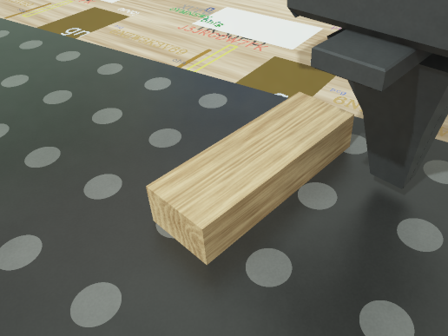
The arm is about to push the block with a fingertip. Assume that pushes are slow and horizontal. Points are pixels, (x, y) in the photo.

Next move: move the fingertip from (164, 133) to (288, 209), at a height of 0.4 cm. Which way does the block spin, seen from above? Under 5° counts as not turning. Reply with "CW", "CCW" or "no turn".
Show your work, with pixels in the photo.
In the photo, it goes mostly right.
The center of mass is at (260, 163). Projected to the push's height, it's at (260, 172).
The push's line passes below the center of mass.
Pushing right, below the center of mass, turns it counterclockwise.
Answer: CCW
